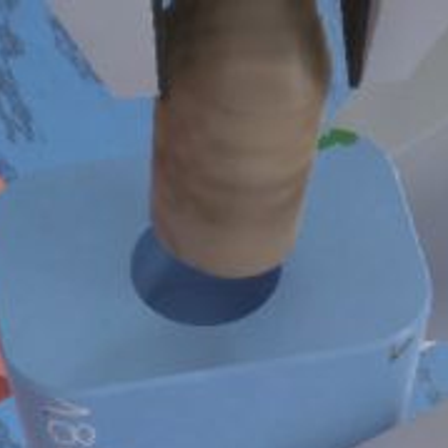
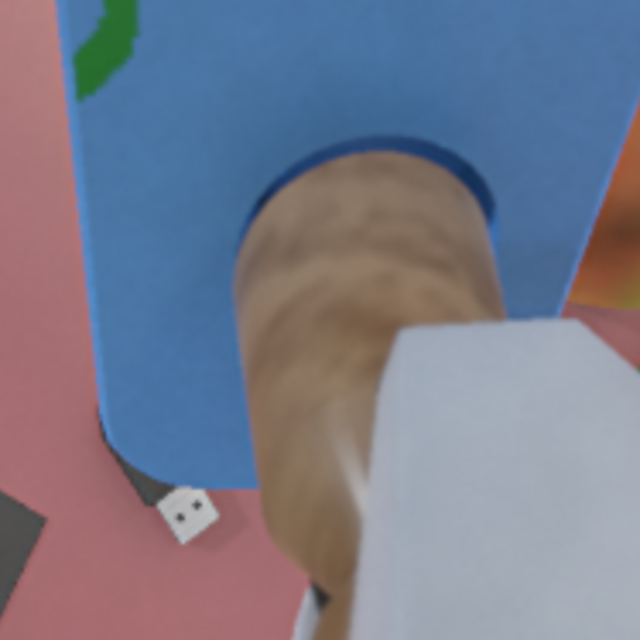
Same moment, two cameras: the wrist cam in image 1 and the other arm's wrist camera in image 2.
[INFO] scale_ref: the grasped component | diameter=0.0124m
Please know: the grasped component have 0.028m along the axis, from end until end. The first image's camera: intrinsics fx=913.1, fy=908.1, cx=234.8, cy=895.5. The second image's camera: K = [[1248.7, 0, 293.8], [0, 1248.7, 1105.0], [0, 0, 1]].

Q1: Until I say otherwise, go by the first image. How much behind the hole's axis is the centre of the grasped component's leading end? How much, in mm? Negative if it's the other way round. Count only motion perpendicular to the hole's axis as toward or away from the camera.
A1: 1
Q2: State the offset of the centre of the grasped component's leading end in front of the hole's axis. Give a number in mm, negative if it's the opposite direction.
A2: -1
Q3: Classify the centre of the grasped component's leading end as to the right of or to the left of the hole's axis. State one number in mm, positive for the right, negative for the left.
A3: 2
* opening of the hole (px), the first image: (205, 265)
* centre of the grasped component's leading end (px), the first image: (223, 223)
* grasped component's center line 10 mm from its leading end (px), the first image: (240, 90)
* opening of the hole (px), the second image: (367, 254)
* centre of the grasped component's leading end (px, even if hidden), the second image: (360, 275)
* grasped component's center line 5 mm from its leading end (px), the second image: (374, 357)
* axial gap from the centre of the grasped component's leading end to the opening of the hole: 3 mm
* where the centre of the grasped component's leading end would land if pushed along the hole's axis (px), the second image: (355, 225)
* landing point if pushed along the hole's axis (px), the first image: (223, 254)
